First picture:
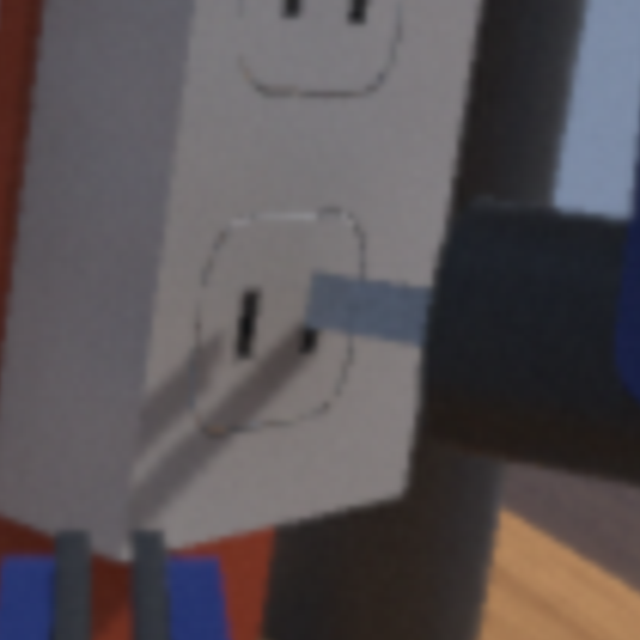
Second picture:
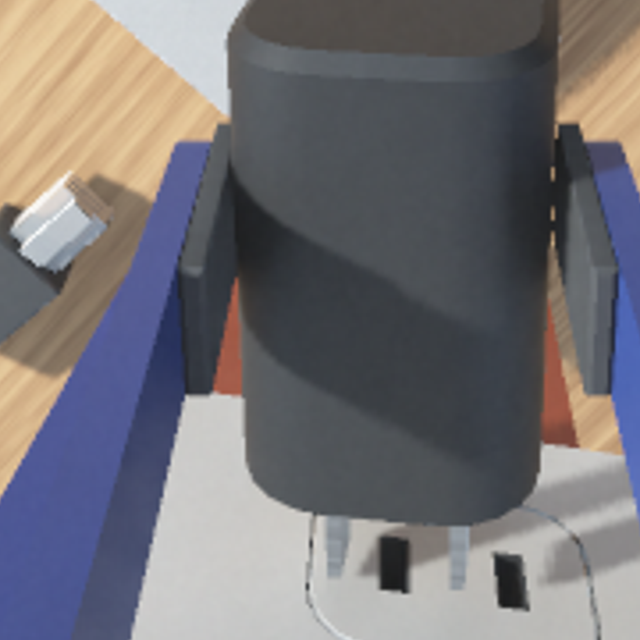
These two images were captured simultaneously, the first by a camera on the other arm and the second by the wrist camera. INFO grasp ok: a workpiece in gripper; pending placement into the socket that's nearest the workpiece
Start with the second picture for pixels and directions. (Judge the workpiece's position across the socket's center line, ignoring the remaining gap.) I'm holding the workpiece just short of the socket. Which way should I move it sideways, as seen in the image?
Right.

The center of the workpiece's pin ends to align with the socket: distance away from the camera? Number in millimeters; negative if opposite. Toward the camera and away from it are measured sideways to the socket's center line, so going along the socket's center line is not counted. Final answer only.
4

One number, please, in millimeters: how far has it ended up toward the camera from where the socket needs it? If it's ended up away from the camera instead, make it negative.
+4 mm

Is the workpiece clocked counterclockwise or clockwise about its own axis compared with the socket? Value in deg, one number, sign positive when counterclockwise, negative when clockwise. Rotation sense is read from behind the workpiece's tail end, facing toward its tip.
-7.5

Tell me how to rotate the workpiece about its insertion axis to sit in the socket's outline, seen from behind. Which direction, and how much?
Counterclockwise, 7.5 degrees

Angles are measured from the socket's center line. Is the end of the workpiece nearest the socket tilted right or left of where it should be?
right

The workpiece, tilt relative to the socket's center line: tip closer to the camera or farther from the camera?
farther

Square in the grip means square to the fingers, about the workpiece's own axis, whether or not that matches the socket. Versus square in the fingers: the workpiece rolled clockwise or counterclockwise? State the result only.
clockwise
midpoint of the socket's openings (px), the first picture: (280,321)
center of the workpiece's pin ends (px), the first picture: (331,300)
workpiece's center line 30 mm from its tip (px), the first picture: (585,343)
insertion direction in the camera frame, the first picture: [-0.75, -0.21, 0.63]
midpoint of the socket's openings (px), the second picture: (452,572)
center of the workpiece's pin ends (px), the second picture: (398,563)
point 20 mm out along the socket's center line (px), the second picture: (489,414)
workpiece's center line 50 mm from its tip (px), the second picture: (399,135)
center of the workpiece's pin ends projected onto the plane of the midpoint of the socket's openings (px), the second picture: (395,580)
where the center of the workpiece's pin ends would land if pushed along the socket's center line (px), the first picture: (315,296)

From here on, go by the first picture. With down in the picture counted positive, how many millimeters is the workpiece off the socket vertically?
-4 mm

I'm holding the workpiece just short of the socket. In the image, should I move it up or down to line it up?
down
